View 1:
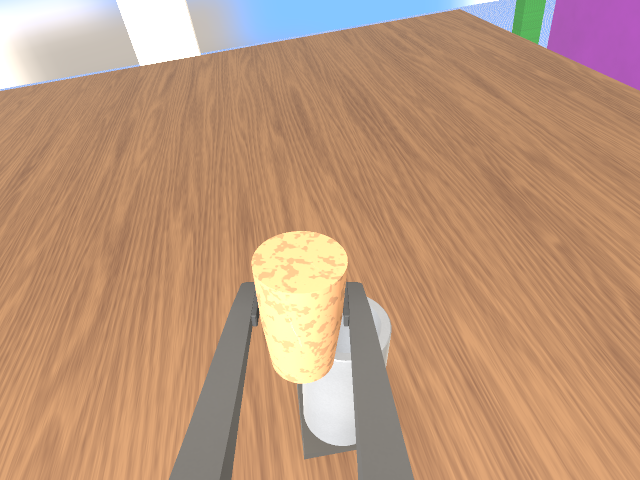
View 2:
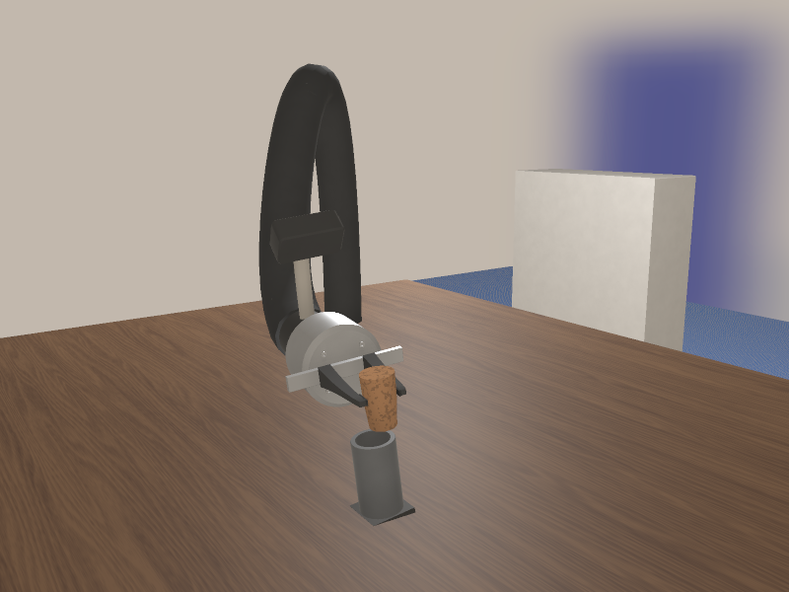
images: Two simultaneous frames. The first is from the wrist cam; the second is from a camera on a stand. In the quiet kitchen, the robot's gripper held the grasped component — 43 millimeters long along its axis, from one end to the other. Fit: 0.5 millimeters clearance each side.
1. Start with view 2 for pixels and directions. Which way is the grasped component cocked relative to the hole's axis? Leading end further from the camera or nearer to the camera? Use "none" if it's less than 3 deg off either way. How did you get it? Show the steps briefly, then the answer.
If it were straight, the grasped component would be seen about 64° from end-on
It's seen about 64° from end-on
Its rear end leans 64 - 64 = 0°
Answer: none
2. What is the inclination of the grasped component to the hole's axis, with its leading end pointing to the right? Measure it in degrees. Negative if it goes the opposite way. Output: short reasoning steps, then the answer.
Leading end at (383, 425)
30 mm back along its center line: (378, 389)
If it were straight, that would be at (378, 388)
The difference has a component of 0.0 px to the left
At about 1.34 px/mm, that's 0.0 / 1.34 = 0.0 mm
Its rear end leans asin(0.0 / 30) = 0° that way
Answer: 0
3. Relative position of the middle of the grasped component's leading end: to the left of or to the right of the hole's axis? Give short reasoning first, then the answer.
Leading end at (383, 425), hole at (372, 438)
Gap along the axis ≈ 0.2 mm
Pushed straight in, it lands at (383, 425)
Its miss has a component of 12.0 px to the right
Scale that way ≈ 1.34 px/mm
Offset = 12.0 / 1.34 = 9.0 mm
Answer: right
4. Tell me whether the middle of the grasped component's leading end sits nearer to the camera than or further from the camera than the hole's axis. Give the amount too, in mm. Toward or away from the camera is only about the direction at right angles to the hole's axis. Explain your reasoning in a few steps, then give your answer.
View 2: leading end at (383, 425), hole at (372, 438)
View 1: leading end at (303, 356), hole at (345, 323)
Let g be the gap along the axis, d the offset away from view 2's camera, and s the offset to the right in view 2
s ≈ 9.0 mm
In view 2 it looks 8.7 mm out along the axis: 0.9 g + 0.45 d = 8.7
In view 1 it looks -11.9 mm out along the axis: 0.66 g - 0.72 d + 0.2 s = -11.9
Solving: g = 0.1 mm, d = 19.1 mm
Answer: 19.1 mm further
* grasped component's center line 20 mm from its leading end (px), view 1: (301, 316)
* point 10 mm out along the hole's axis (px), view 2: (371, 426)
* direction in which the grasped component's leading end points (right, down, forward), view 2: [0.11, 0.95, 0.28]
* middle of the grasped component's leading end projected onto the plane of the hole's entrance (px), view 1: (303, 356)
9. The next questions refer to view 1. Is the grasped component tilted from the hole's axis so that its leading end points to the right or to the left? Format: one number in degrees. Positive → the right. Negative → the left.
0
